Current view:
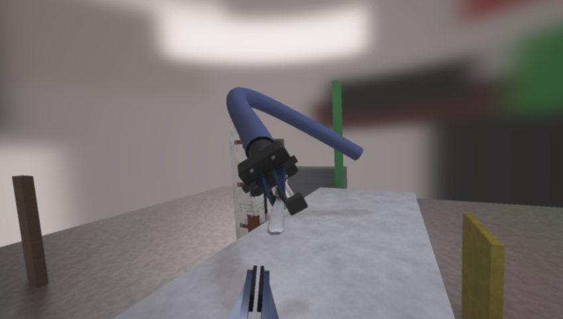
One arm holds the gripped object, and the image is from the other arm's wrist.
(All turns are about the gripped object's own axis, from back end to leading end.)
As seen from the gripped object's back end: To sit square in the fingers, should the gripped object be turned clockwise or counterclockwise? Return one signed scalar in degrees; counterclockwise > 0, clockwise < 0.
-29

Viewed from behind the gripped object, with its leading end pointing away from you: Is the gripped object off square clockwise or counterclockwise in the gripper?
Counterclockwise
